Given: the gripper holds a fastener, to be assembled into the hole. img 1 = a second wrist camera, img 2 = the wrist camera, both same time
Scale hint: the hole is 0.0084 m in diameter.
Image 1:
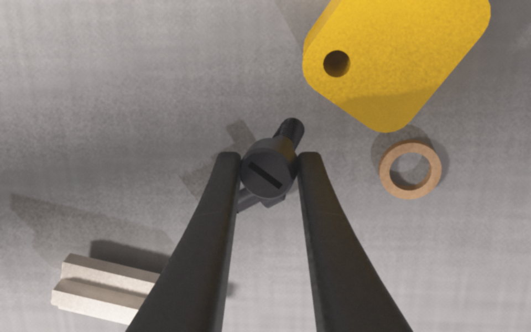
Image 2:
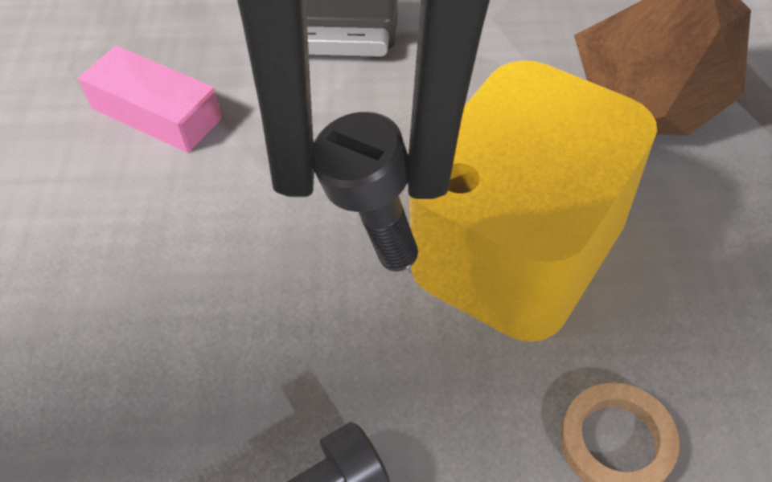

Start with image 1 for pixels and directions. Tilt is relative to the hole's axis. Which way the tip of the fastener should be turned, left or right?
It should be turned to the left.

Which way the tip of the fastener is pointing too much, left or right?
It points too much to the right.

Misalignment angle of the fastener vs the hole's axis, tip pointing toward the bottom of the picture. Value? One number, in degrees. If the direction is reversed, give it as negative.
-4

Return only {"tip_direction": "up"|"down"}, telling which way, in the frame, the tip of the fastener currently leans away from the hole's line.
{"tip_direction": "up"}

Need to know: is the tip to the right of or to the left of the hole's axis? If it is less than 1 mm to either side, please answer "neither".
Left

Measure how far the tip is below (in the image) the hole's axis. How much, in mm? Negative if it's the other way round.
20.5

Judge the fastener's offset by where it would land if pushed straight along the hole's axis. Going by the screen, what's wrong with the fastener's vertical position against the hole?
It's low

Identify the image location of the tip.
(292, 128)

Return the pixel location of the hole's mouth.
(336, 63)

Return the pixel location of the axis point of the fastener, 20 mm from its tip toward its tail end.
(278, 153)

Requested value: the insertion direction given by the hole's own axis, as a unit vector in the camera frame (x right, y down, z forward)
[0.07, -0.37, 0.93]

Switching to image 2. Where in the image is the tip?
(398, 254)

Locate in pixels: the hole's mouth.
(459, 178)

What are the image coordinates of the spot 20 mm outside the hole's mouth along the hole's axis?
(463, 109)

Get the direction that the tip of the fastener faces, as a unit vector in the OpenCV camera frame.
[0.21, 0.52, 0.83]

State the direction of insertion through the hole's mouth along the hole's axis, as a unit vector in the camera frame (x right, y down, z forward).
[0.03, 0.59, 0.81]

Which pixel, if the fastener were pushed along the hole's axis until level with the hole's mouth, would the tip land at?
(399, 260)

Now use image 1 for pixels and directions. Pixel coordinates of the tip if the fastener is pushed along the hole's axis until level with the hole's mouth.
(293, 126)

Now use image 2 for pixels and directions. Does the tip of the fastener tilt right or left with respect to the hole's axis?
Right

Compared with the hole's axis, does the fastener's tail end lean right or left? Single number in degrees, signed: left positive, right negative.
10

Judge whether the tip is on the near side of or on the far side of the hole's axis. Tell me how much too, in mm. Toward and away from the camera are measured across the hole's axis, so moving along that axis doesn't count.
21.1 mm to the near side

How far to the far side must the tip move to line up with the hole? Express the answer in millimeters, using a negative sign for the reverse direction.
21.1
